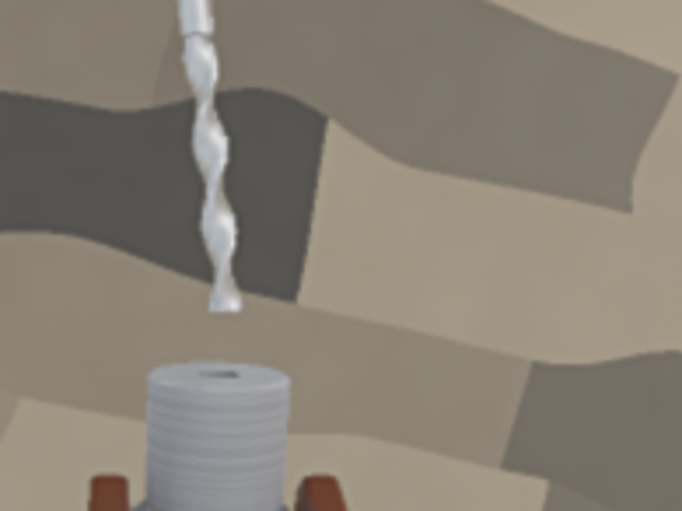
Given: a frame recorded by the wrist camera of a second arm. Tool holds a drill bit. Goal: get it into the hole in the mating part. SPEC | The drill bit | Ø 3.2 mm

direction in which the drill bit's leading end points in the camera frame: [0.10, 0.99, -0.04]
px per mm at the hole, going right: 10.2
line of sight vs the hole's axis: 80°
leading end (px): (226, 310)
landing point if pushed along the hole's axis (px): (224, 376)
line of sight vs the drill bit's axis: 87°
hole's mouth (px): (219, 374)
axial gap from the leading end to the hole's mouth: 6.5 mm
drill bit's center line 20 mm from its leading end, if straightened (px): (232, 103)
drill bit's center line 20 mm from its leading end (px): (205, 105)
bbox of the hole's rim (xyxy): [197, 370, 241, 378]
